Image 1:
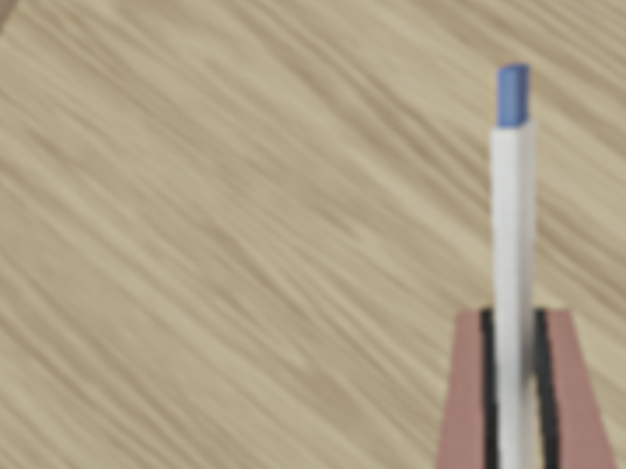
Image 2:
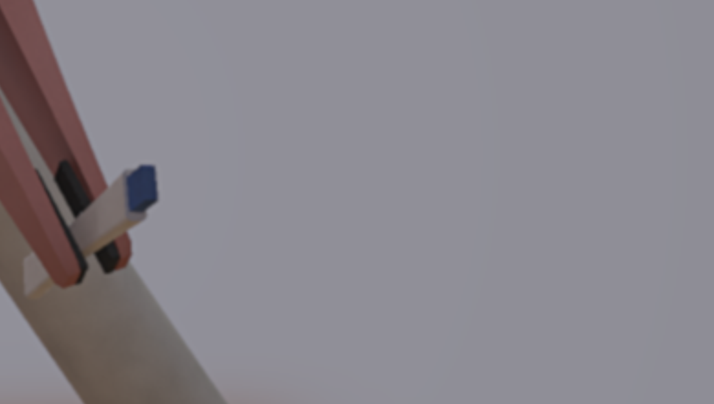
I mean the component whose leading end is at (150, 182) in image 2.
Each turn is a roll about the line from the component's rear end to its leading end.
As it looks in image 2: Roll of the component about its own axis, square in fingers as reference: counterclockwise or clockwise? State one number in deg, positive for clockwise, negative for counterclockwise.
18
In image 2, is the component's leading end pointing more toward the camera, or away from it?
toward
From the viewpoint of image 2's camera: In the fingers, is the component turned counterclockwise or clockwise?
clockwise
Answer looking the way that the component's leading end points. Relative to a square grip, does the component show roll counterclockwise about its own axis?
yes
